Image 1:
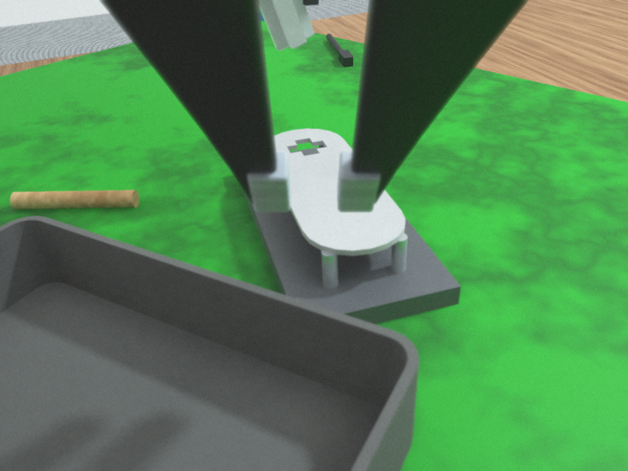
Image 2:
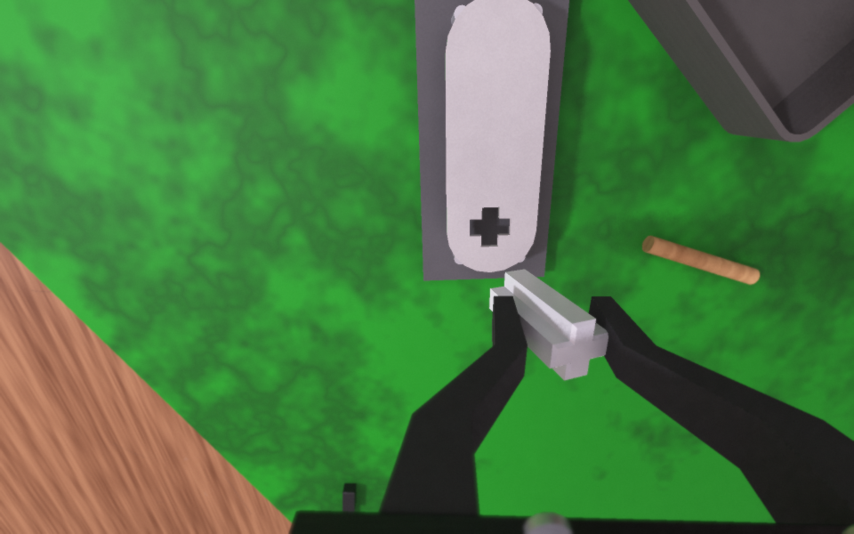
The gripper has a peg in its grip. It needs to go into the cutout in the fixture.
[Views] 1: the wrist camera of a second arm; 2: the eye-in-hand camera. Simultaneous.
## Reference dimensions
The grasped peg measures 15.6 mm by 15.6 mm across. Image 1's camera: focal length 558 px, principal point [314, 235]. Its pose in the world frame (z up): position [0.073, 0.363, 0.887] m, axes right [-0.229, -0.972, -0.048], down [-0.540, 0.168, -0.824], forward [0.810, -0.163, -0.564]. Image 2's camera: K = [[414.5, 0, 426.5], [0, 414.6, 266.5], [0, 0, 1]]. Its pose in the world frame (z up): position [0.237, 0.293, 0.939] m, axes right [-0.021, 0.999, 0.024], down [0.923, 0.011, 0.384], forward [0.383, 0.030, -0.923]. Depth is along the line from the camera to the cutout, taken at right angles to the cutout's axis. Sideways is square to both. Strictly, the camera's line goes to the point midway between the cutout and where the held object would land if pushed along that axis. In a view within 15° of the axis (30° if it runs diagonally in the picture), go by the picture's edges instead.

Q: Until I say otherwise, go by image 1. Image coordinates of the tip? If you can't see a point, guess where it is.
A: [295, 41]

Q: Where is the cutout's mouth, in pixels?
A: [306, 146]

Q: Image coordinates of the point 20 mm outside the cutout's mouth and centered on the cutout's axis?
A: [304, 100]

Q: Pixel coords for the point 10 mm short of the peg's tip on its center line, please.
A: [286, 17]

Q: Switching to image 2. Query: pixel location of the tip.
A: [512, 293]

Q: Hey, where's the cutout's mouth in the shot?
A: [490, 227]

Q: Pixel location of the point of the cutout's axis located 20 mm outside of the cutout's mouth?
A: [499, 244]

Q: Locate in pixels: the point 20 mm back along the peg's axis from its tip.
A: [550, 325]

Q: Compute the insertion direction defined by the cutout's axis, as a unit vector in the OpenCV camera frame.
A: [-0.02, -0.38, 0.92]

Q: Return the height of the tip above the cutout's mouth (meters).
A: 0.0411

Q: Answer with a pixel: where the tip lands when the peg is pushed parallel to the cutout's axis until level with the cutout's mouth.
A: [489, 247]

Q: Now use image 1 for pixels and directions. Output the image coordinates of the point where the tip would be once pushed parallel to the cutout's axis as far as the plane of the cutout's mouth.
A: [301, 139]

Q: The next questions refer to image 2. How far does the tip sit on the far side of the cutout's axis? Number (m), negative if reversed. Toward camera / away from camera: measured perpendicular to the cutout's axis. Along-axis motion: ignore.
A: 0.0073

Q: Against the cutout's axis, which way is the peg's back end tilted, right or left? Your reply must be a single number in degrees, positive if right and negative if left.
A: 15

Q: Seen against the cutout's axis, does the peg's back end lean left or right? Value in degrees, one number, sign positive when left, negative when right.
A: -15

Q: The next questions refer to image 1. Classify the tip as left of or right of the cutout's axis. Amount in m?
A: 0.0020 m left

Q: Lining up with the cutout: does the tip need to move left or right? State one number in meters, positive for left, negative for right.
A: -0.0020

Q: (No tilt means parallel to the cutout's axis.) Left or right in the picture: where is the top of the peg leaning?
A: Left

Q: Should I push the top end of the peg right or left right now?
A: Right
